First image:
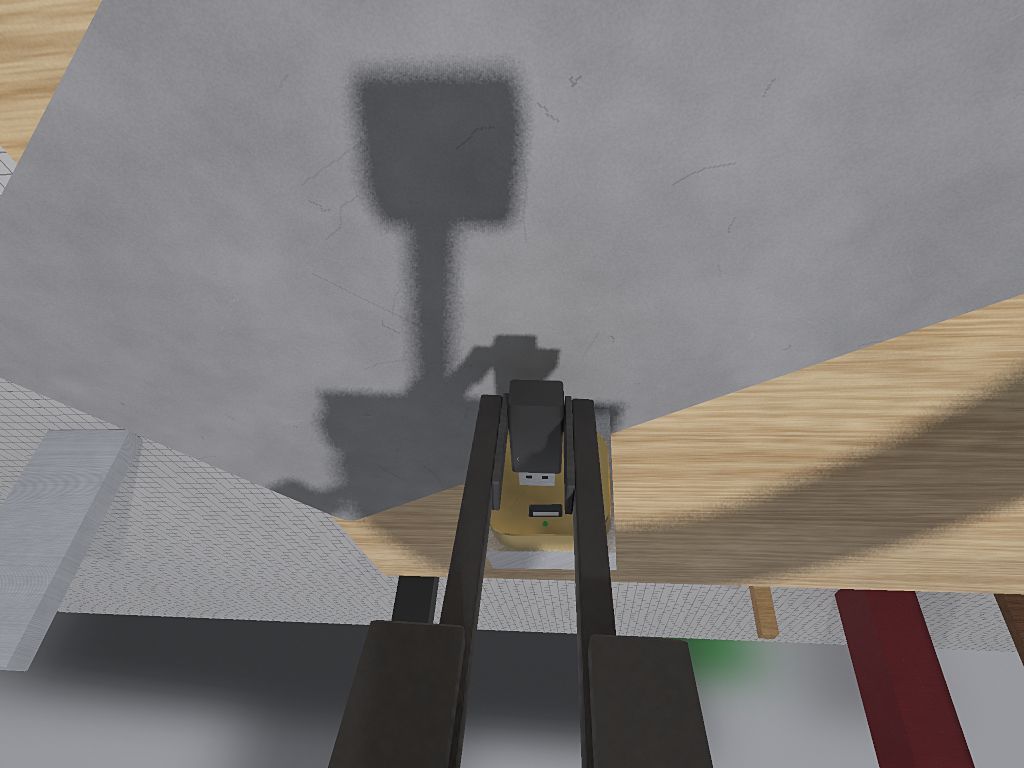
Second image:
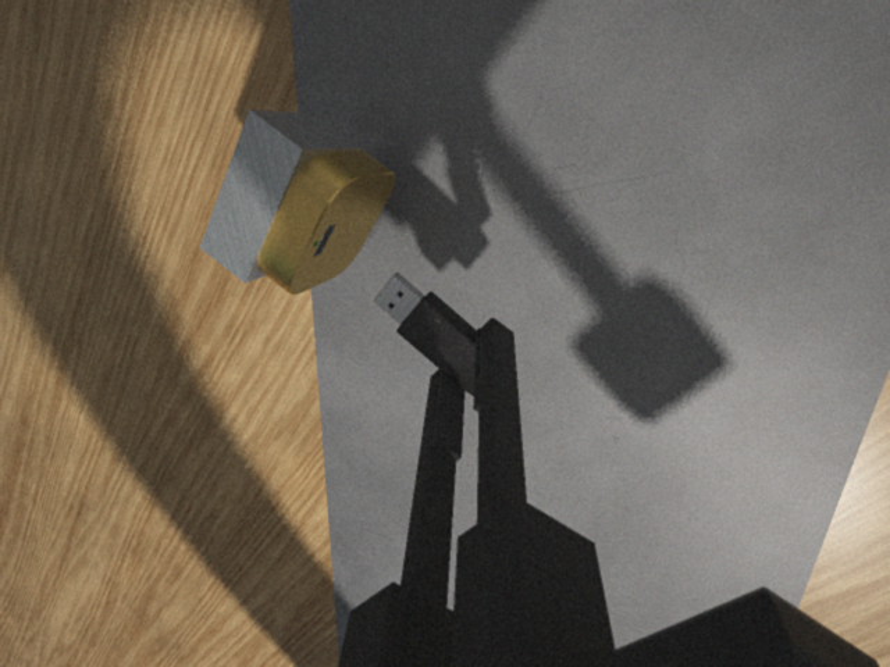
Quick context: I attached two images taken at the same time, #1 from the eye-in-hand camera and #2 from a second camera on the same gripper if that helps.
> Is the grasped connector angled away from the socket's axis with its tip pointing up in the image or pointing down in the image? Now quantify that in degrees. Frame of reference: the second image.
3° up

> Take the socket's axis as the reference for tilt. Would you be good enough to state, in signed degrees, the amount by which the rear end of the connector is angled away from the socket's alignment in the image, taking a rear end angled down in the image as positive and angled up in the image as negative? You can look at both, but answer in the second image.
+3°

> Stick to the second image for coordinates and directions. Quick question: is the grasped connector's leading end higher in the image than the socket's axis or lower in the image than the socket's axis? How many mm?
0 mm

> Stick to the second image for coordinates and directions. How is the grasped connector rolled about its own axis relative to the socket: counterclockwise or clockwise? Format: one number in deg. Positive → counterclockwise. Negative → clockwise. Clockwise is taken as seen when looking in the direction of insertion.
0

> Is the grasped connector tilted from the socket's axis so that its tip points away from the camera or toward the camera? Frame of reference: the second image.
Toward
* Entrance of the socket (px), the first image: (545, 510)
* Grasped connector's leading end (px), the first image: (537, 480)
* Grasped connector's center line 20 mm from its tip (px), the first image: (536, 447)
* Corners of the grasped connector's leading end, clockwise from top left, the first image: (520, 473), (555, 475), (554, 486), (519, 485)
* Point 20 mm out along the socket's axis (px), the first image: (539, 486)
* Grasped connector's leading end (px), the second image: (384, 286)
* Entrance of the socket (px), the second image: (324, 240)
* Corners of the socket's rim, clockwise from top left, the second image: (328, 226), (336, 223), (321, 254), (312, 257)
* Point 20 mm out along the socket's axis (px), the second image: (372, 277)
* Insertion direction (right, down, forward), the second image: [-0.79, -0.61, 0.06]
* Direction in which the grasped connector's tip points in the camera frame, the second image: [-0.75, -0.65, -0.05]
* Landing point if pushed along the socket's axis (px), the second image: (324, 240)
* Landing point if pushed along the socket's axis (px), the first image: (545, 510)
